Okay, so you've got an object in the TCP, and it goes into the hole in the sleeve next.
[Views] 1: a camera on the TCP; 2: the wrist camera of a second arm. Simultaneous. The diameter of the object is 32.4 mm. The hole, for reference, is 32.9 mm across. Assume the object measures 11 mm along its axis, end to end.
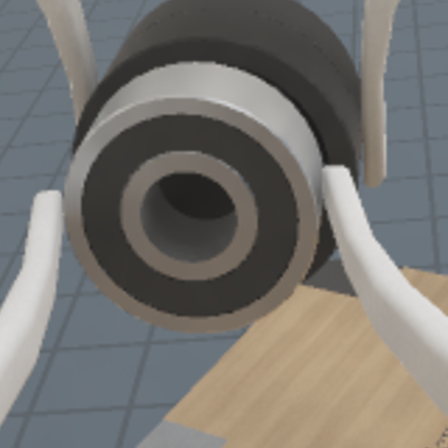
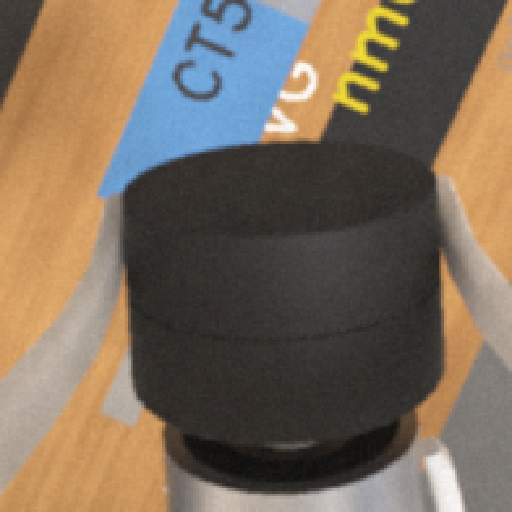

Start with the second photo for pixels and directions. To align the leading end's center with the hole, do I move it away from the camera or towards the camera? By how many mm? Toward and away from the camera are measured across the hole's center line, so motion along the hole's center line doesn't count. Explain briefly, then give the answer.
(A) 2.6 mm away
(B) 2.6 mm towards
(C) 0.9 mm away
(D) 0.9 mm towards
The second photo: leading end at (290,422), hole at (288,365)
The first photo: leading end at (202,177), hole at (212,175)
Let g be the gap along the axis, d the offset away from the second photo's camera, and s the offset to the right in the second photo
s ≈ -0.1 mm
In the second photo it looks 6.7 mm out along the axis: 0.91 g - 0.42 d = 6.7
In the first photo it looks 0.7 mm out along the axis: 0.46 g + 0.83 d - 0.32 s = 0.7
Solving: g = 6.2 mm, d = -2.6 mm
Answer: A
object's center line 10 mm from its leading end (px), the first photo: (190,213)
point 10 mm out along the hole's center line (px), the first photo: (200,209)
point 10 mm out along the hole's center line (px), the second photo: (292,441)
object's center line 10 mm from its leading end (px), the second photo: (294,499)
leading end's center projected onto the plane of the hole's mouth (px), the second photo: (288,375)
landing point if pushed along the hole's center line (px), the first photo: (209,157)
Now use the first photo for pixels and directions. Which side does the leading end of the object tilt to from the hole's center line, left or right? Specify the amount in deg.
0°
